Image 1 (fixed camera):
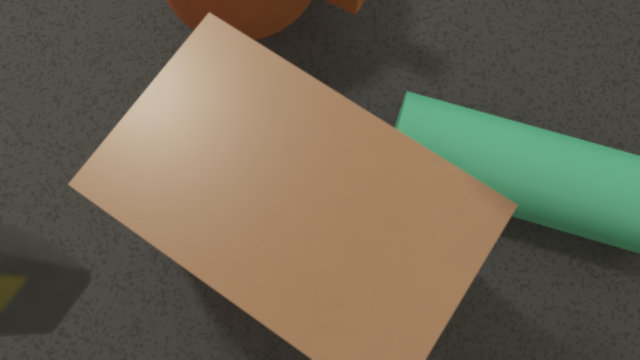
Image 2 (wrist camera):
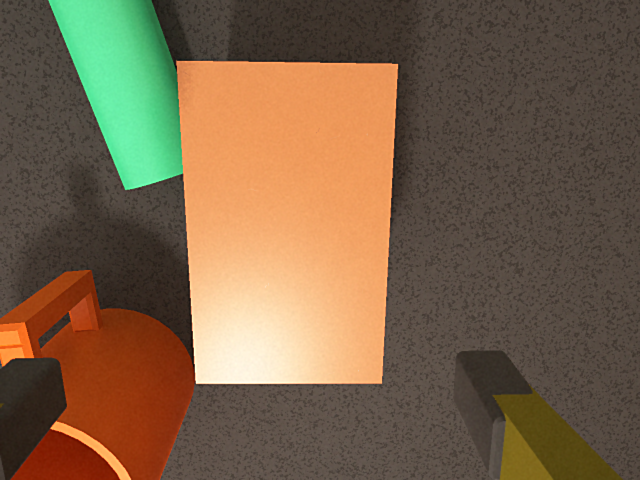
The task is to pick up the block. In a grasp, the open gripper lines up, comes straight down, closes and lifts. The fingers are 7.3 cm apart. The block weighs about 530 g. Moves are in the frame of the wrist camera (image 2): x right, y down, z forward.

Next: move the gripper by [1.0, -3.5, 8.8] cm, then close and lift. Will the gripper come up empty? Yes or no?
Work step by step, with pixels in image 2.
Open fingertips: [214, 216] and [417, 213]
Their height above the table: 6.5 cm
Way in: a finger hits the block at [188, 249].
Answer: Yes
